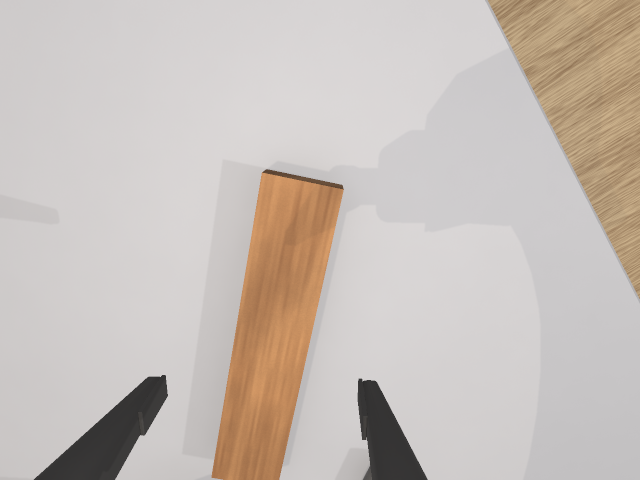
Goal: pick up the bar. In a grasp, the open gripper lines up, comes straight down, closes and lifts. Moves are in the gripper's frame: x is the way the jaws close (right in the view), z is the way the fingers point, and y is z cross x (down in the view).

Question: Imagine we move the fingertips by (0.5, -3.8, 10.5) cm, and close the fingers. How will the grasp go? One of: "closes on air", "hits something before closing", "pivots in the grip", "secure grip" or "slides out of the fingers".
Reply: secure grip

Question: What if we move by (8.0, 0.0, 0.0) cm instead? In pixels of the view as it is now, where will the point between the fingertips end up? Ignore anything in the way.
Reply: (510, 391)

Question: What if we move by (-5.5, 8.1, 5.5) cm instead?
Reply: (173, 455)

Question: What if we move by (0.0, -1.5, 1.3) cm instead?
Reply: (266, 325)

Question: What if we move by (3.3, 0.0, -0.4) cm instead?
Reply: (364, 397)

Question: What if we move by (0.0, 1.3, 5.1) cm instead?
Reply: (279, 343)

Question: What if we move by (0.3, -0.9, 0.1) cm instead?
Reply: (271, 360)

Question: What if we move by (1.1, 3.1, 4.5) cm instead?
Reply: (303, 384)

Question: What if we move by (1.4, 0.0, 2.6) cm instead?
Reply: (307, 345)
